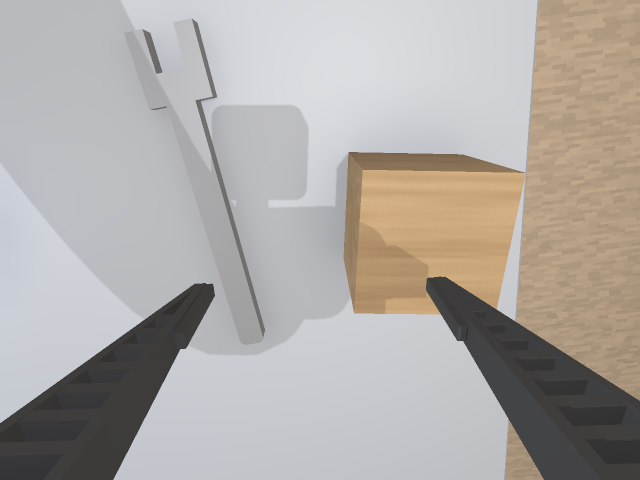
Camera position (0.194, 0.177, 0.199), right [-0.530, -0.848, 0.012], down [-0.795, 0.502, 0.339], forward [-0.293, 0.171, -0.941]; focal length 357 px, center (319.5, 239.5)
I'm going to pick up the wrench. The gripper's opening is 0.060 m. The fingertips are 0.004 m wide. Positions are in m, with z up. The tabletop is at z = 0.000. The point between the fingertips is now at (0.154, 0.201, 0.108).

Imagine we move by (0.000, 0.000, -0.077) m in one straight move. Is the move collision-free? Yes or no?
No

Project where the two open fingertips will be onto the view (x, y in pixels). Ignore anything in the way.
(256, 215) and (379, 211)

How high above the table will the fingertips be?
0.031 m
